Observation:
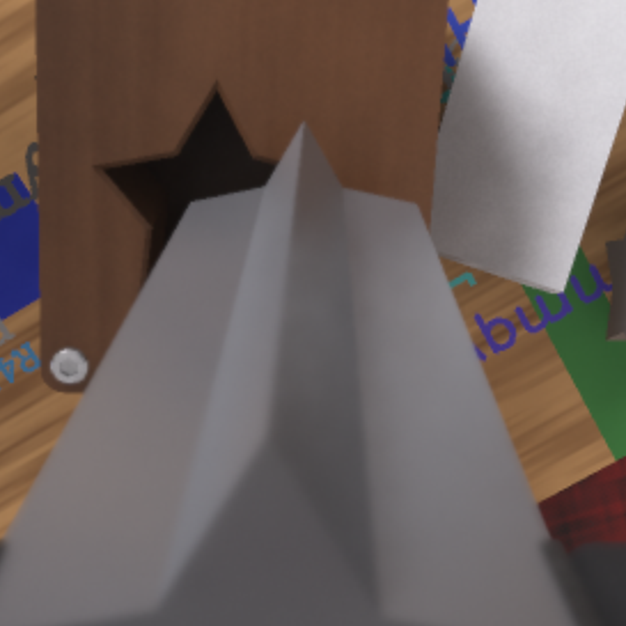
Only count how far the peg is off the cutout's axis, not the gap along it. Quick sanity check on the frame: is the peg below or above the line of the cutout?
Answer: Below

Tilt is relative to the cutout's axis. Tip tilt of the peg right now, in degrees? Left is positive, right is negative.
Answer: -4°

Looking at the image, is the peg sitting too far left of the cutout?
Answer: No

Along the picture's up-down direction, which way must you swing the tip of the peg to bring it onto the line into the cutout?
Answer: Downward

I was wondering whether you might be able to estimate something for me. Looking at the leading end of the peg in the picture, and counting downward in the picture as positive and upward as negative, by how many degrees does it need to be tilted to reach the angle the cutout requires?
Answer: +4°

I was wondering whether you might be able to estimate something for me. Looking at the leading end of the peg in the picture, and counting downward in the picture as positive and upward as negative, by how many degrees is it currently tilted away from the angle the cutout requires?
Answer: -4°

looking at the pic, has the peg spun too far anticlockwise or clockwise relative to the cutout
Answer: anticlockwise
